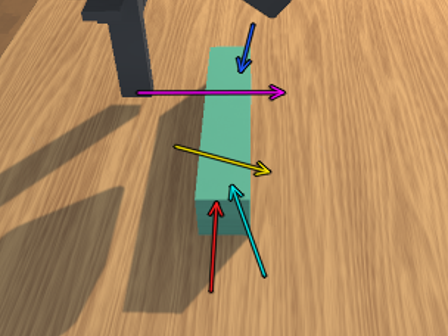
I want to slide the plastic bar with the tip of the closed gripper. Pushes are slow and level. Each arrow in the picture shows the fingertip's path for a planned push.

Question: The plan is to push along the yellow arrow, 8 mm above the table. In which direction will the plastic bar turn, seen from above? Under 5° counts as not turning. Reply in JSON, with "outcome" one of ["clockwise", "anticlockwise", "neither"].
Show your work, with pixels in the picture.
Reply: The push goes from (175, 146) to (268, 171).
In the picture, it goes mostly right.
The center of mass is at (227, 128). Projected to the push's height, it's at (228, 136).
The push's line passes below the center of mass.
Pushing right, below the center of mass, turns it counterclockwise.
Answer: {"outcome": "anticlockwise"}
